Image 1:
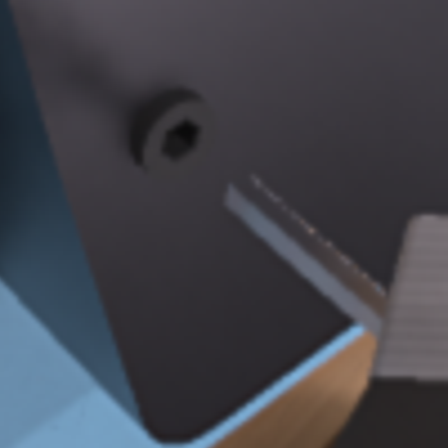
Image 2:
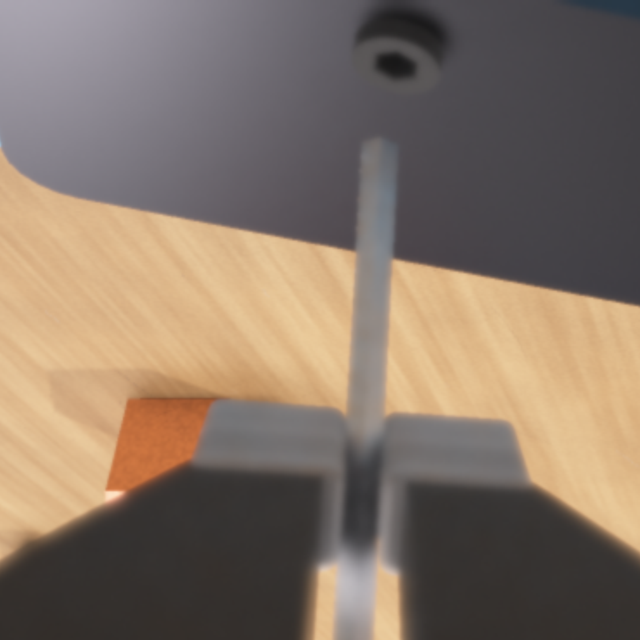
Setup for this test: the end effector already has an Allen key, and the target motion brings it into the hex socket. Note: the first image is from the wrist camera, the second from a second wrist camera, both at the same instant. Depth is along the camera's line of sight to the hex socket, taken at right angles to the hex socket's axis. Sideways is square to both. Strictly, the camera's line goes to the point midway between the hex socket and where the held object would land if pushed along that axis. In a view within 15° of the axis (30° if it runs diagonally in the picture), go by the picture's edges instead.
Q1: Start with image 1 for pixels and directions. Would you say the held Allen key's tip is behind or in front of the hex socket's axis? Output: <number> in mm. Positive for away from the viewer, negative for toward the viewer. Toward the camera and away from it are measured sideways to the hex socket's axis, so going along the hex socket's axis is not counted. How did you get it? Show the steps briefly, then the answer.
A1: Image 1: tip at (240, 191), hex socket at (181, 141)
Image 2: tip at (379, 147), hex socket at (395, 66)
Let g be the gap along the axis, d the offset away from image 1's camera, and s the offset downward in image 1
s ≈ -0.1 mm
In image 1 it looks 5.8 mm out along the axis: 0.76 g + 0.65 d = 5.8
In image 2 it looks 0.0 mm across the axis (right is positive): -0.88 d - 0.47 s = 0.0
Solving: g = 7.6 mm, d = 0.1 mm
So: 0.1
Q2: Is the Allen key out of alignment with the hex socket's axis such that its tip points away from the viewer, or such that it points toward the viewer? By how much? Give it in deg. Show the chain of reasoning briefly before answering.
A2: If it were straight, the Allen key would be seen about 52° from end-on
It's seen about 44° from end-on
Its tail end leans 52 - 44 = 8° toward the viewer, so its tip points away from the viewer
So: Away, 8°
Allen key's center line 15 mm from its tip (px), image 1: (355, 293)
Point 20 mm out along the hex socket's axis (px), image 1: (346, 284)
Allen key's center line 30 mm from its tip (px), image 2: (360, 498)
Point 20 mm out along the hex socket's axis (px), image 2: (352, 287)
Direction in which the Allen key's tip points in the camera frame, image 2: [-0.01, -0.92, 0.39]
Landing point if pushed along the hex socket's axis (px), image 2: (395, 67)
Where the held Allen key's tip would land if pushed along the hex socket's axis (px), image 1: (182, 140)
